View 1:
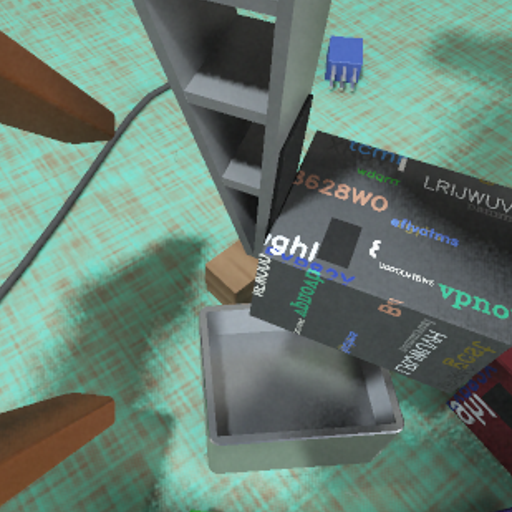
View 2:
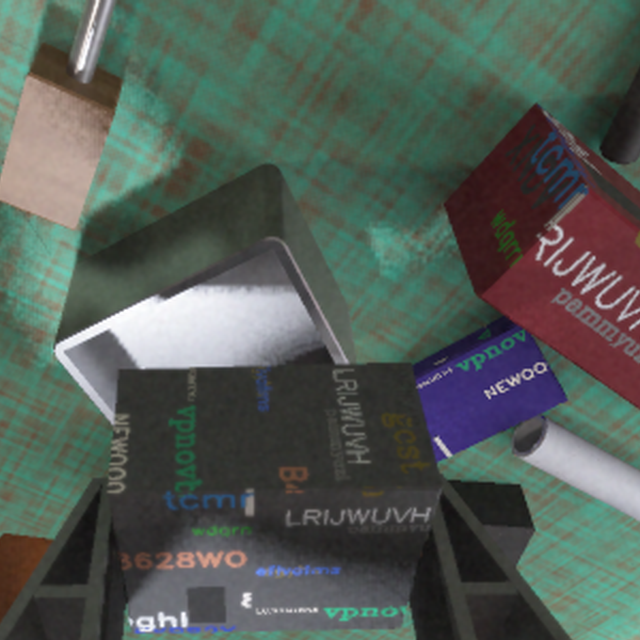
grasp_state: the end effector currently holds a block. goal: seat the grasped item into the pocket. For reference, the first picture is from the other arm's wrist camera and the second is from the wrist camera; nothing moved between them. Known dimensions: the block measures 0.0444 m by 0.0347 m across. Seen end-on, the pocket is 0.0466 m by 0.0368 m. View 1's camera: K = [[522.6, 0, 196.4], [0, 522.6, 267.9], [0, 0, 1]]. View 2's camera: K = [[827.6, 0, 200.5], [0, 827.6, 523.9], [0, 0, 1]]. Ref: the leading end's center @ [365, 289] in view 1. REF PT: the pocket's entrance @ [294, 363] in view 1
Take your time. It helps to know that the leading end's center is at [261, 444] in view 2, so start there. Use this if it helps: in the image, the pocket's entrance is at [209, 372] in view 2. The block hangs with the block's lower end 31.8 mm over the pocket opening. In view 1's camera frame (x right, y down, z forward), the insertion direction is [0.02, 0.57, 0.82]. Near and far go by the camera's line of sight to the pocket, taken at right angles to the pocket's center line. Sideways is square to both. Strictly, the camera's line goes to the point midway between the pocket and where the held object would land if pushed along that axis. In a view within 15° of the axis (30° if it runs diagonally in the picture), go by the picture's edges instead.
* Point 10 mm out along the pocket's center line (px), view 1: [299, 347]
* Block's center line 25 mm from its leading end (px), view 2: [269, 563]
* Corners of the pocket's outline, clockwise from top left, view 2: [62, 351], [273, 248], [351, 392], [159, 469]
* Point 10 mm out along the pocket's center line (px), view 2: [208, 403]
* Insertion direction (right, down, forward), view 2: [0.03, -0.74, 0.68]
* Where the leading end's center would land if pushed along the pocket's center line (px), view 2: [258, 335]
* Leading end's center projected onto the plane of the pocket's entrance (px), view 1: [337, 349]
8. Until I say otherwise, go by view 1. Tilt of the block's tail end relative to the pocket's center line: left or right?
Right
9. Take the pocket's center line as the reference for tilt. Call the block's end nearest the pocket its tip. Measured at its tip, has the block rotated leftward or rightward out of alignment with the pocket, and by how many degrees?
Leftward, 2°
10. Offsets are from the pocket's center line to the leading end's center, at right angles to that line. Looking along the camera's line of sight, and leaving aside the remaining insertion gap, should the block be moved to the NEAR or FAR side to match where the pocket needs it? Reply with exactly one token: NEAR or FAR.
NEAR
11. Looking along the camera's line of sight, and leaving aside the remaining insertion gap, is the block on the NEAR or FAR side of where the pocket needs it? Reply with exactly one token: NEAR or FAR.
FAR
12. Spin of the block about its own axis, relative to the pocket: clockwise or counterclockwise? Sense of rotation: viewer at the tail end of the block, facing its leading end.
Clockwise
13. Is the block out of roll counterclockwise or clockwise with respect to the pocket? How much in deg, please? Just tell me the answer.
Clockwise, 28°
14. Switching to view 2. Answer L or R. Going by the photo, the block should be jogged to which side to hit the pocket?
L
